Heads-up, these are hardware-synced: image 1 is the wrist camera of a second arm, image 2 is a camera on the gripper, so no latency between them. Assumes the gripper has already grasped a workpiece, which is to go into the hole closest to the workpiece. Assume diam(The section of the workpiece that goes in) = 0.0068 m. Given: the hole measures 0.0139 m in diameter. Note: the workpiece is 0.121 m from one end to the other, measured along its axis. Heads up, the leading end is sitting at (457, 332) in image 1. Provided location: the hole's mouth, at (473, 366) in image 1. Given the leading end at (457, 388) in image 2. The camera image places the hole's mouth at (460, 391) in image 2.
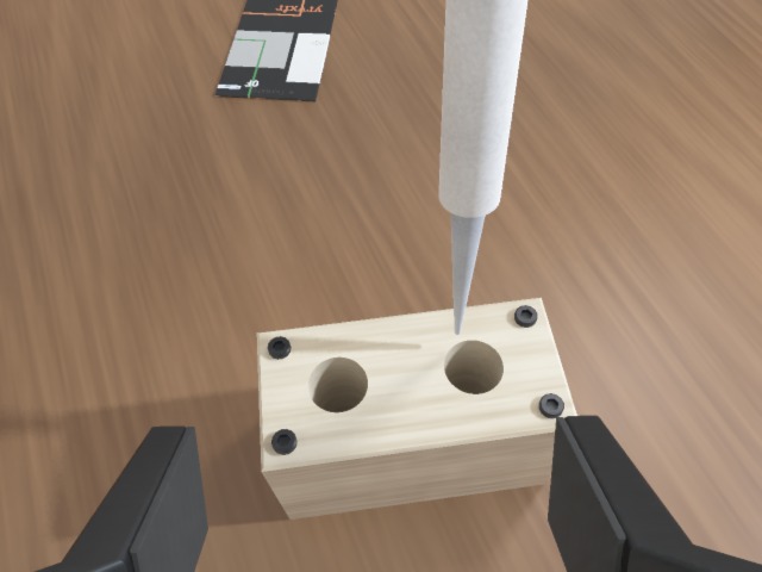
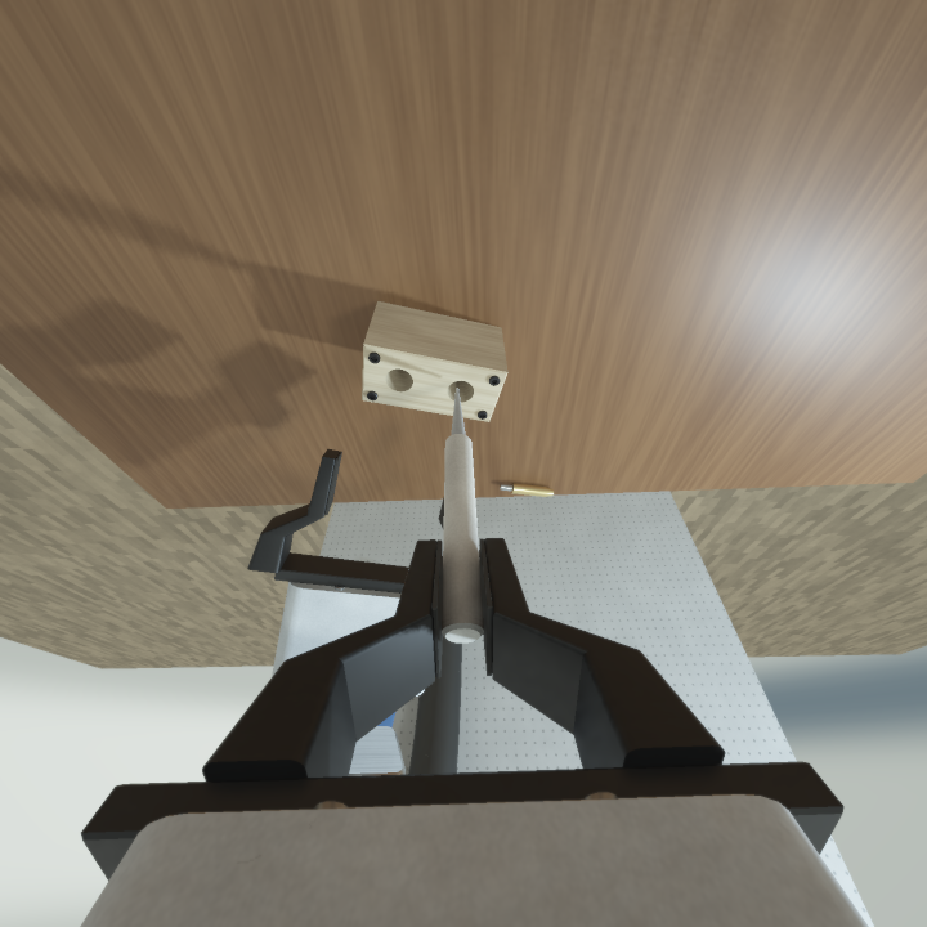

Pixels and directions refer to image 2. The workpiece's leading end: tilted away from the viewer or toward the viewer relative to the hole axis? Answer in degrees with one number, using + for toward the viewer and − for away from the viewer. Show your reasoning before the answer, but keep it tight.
If it were straight, the workpiece would be seen about 37° from end-on
It's seen about 31° from end-on
Its tail end leans 37 - 31 = 6° toward the viewer, so its leading end points away from the viewer
Final answer: -6
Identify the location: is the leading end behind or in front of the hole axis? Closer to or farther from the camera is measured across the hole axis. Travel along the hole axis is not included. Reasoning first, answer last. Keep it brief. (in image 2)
Image 2: leading end at (457, 388), hole at (460, 391)
Image 1: leading end at (457, 332), hole at (473, 366)
Let g be the gap along the axis, d the offset away from image 2's camera, and s the offset to the right in image 2
s ≈ -1.8 mm
In image 2 it looks -1.5 mm out along the axis: 0.61 g + 0.79 d + 0.01 s = -1.5
In image 1 it looks 6.8 mm out along the axis: 0.44 g - 0.74 d + 0.51 s = 6.8
Solving: g = 6.3 mm, d = -6.7 mm
Final answer: in front
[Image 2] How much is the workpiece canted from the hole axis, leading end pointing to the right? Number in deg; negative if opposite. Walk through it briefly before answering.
Leading end at (457, 388)
50 mm back along its center line: (458, 454)
If it were straight, that would be at (456, 463)
The difference has a component of 2.4 px to the right
At about 2.48 px/mm, that's 2.4 / 2.48 = 1.0 mm
Its tail end leans asin(1.0 / 50) = 1° that way, so its leading end points to the left
Final answer: -1
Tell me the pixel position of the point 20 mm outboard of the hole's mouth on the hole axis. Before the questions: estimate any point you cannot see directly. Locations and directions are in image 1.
(482, 325)
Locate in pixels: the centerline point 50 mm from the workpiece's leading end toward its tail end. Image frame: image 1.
(471, 167)
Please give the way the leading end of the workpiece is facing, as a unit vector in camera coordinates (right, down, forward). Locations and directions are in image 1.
[0.04, 0.62, 0.78]
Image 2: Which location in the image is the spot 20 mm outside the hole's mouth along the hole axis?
(460, 417)
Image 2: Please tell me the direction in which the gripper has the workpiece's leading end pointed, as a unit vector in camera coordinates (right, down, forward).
[-0.02, -0.67, 0.74]
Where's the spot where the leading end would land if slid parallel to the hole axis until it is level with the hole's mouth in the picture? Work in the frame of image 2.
(457, 381)
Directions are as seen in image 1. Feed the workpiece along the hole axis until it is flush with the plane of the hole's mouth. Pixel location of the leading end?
(455, 344)
